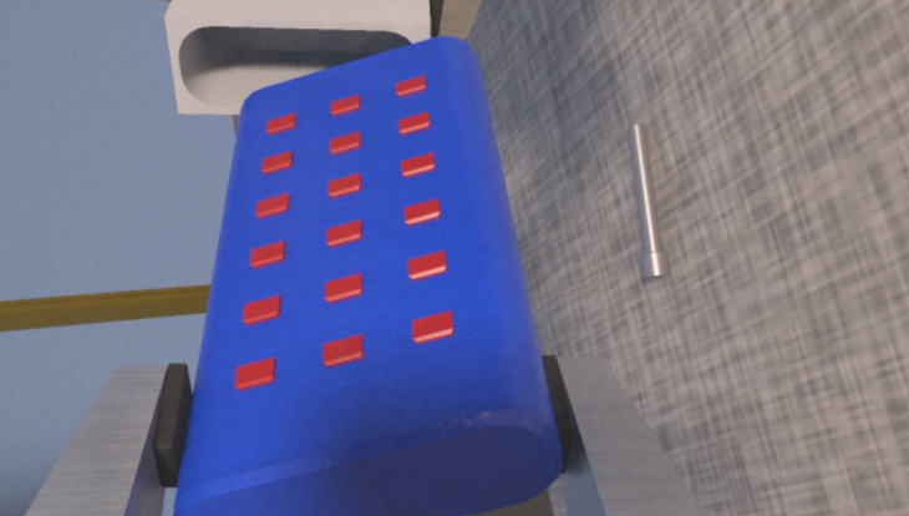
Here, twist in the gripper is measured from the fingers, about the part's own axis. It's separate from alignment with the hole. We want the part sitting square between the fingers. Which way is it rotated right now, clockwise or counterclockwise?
Right now it's rotated counterclockwise, by 18°.
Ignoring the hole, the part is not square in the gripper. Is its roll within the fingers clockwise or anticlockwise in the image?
Anticlockwise
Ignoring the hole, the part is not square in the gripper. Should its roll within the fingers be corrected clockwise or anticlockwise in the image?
Clockwise
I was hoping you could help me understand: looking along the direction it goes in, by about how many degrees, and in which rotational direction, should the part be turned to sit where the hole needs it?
18° clockwise
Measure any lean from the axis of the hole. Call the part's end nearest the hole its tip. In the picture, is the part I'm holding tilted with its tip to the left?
Yes
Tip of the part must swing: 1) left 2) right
2
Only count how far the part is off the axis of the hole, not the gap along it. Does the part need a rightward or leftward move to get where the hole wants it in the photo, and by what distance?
Leftward, 11.9 mm
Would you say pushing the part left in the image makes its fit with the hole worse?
No
